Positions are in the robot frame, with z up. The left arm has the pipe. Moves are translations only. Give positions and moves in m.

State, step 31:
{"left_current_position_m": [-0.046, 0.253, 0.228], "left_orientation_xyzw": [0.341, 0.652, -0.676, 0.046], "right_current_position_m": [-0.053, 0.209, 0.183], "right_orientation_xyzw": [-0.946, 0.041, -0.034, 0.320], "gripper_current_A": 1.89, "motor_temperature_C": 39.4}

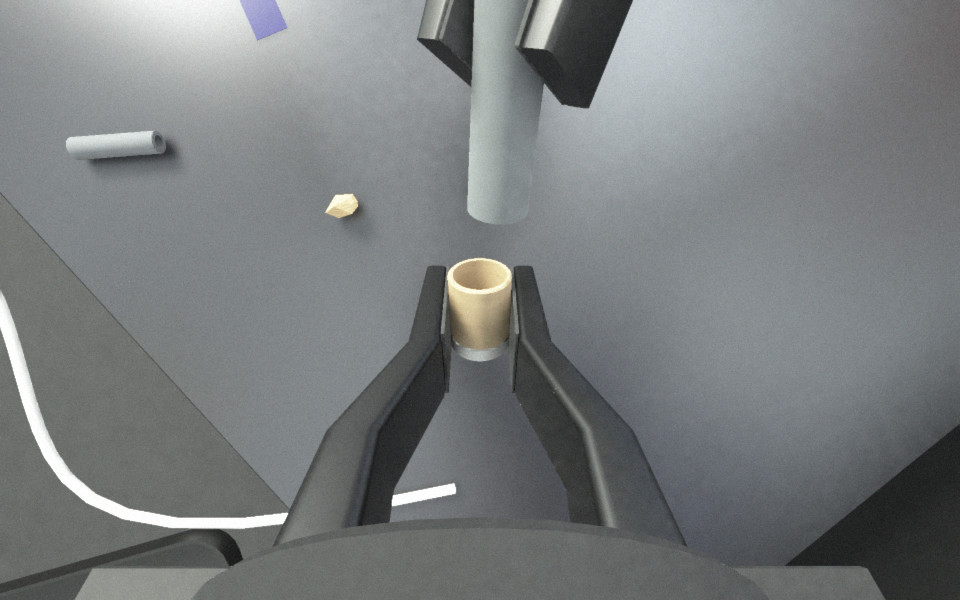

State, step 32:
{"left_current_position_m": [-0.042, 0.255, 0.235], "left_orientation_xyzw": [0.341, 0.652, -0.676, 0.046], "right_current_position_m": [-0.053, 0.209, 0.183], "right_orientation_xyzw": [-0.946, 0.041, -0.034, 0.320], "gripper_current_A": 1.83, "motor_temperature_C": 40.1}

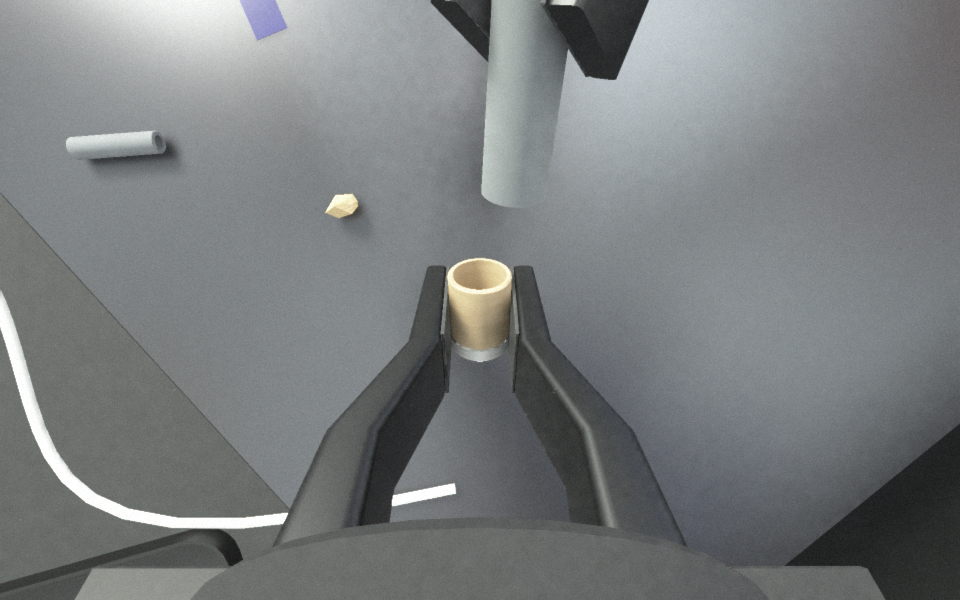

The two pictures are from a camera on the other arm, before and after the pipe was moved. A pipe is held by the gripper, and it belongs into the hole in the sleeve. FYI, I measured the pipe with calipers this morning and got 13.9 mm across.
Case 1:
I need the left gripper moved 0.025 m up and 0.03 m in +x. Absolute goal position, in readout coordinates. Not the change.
[-0.012, 0.255, 0.260]

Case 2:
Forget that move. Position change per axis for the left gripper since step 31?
[0.004, 0.002, 0.007]
